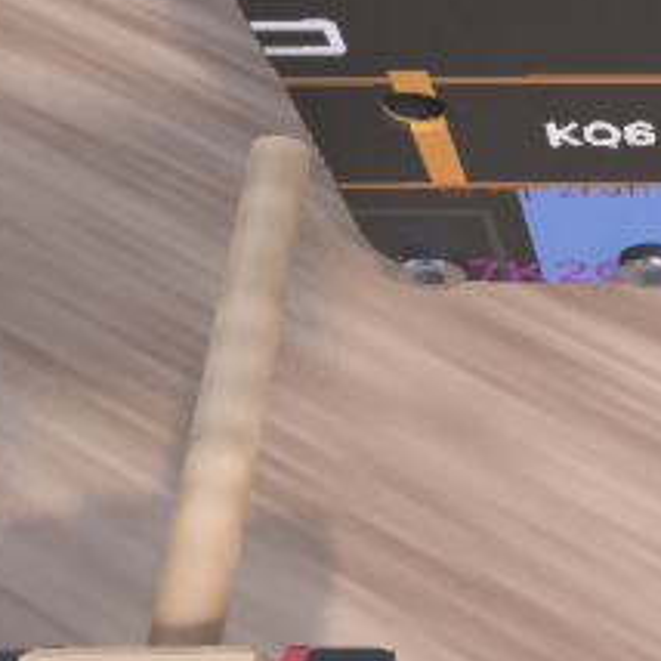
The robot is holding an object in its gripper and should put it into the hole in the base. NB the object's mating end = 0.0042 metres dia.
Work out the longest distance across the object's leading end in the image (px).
61 px

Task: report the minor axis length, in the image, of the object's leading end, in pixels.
28 px

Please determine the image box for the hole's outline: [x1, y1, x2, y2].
[381, 95, 446, 128]

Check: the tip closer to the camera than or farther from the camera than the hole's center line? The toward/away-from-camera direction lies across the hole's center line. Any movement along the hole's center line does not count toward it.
farther

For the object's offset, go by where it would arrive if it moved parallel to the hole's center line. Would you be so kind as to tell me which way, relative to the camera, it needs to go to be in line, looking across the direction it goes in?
Toward the camera

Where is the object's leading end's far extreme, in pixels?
(281, 163)

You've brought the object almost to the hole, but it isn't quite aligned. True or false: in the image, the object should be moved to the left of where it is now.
False

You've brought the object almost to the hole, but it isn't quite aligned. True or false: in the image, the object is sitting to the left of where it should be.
True

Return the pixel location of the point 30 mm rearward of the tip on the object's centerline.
(198, 574)

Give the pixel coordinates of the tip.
(282, 150)

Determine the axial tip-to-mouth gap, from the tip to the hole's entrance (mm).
2.7 mm

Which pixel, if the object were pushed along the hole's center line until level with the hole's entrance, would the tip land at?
(288, 118)

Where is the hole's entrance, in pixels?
(414, 112)
